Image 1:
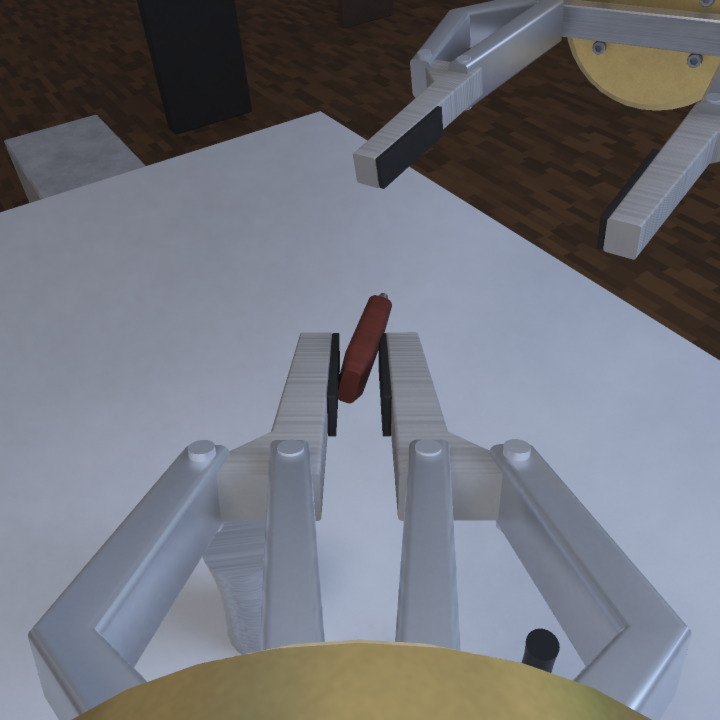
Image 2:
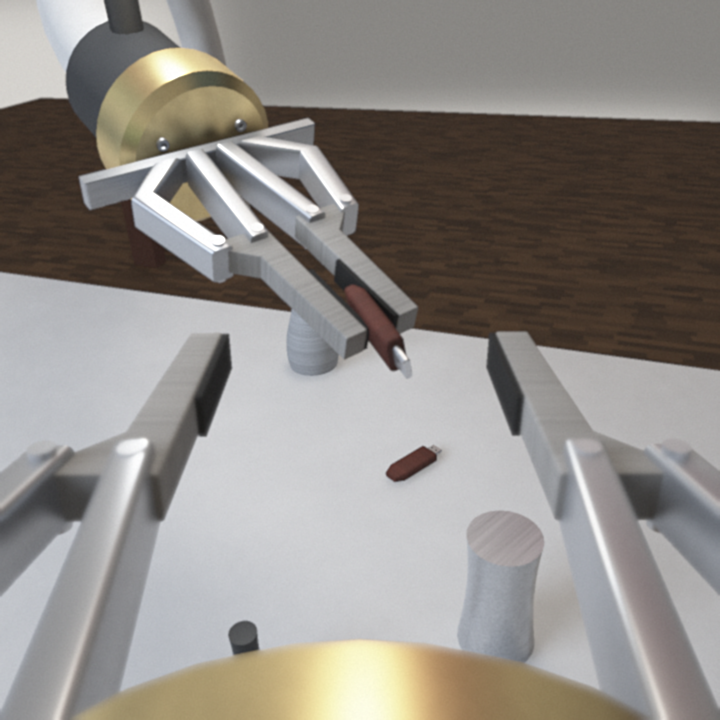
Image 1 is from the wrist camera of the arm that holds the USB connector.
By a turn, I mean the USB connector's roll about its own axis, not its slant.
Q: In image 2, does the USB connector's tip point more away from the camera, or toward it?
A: Toward
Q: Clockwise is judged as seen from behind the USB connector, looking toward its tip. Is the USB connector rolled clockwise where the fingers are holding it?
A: Yes
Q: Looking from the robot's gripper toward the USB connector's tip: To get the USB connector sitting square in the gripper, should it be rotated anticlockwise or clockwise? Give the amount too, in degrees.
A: 13° anticlockwise
